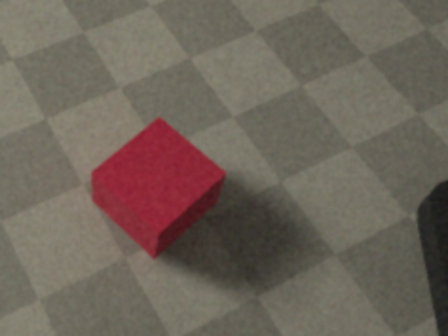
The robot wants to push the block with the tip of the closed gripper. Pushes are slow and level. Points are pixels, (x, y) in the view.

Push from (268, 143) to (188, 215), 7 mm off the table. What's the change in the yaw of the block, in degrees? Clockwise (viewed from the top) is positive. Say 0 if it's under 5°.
51
